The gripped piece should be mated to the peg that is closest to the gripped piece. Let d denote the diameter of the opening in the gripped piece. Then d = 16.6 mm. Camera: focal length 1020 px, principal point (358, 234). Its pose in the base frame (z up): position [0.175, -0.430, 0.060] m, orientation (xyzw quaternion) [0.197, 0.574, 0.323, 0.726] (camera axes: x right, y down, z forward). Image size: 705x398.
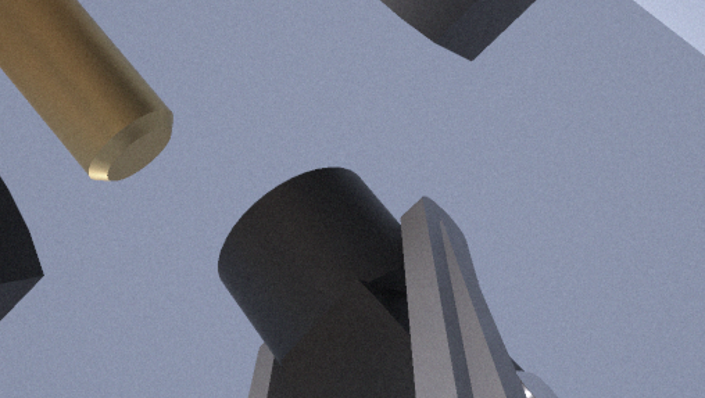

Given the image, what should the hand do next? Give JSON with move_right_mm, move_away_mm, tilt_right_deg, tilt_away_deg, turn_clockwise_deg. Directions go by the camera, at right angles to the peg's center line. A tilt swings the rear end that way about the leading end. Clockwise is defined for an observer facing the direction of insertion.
{"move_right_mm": -10.4, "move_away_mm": 4.5, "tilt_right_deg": 3, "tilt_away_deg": 20, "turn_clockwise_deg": 0}
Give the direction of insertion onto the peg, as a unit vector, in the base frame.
[0.23, -0.97, 0.00]
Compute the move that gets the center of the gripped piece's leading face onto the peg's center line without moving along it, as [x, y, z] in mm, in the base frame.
[0.6, 0.1, 11.3]
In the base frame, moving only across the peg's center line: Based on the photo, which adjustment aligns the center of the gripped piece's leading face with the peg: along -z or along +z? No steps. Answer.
+z
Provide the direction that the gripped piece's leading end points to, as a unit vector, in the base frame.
[0.54, -0.84, 0.07]
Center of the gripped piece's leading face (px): (292, 231)
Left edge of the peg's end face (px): (108, 179)
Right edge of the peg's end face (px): (170, 130)
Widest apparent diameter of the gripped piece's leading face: 172 px
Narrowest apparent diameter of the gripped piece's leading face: 88 px
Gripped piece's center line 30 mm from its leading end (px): (408, 380)
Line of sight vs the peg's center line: 70.8 deg
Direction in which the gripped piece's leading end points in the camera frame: [-0.56, -0.68, 0.47]
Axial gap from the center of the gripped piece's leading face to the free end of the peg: 26.0 mm
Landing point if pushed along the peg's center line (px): (185, 105)
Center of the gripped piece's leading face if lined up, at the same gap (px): (243, 279)
